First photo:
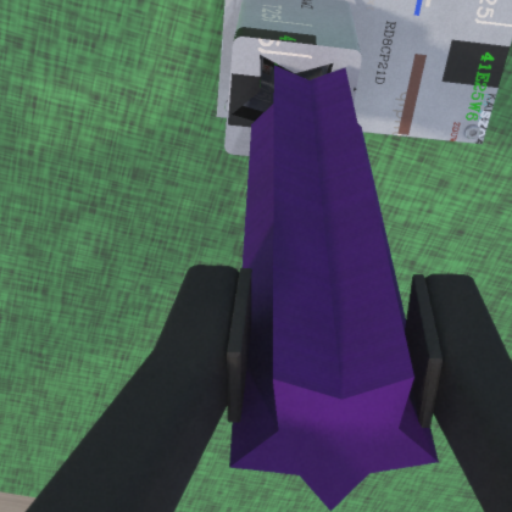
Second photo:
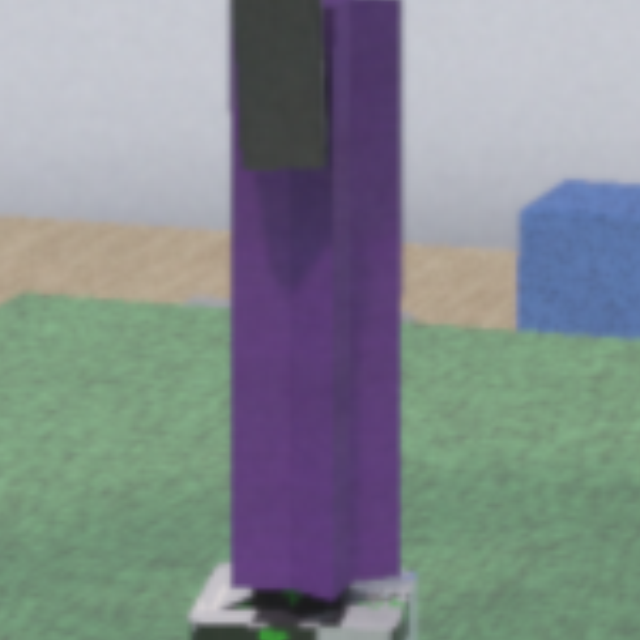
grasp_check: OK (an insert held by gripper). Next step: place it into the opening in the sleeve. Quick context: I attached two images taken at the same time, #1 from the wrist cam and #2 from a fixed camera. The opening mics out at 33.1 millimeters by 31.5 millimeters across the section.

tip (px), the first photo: (307, 109)
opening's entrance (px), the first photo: (291, 103)
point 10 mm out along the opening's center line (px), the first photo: (291, 120)
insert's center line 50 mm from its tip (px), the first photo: (317, 214)
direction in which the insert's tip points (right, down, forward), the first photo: [-0.07, -0.48, 0.88]
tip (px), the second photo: (309, 575)
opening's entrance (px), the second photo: (304, 595)
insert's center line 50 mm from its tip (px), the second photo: (309, 306)
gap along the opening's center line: 2.4 mm
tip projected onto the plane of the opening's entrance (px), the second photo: (309, 588)
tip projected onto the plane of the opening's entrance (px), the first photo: (307, 106)
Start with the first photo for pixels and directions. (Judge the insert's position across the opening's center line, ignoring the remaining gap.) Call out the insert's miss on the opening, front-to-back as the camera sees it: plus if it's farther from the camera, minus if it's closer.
+0.8 mm
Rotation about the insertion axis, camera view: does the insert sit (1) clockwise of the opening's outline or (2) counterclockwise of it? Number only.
2
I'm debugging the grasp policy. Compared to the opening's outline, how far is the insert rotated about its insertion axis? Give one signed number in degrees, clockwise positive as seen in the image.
-5°
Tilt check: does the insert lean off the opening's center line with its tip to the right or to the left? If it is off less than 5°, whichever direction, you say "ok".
ok
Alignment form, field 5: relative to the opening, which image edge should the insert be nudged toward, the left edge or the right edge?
Left edge
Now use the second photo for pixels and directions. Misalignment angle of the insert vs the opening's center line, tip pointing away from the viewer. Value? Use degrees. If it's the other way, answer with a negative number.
-1
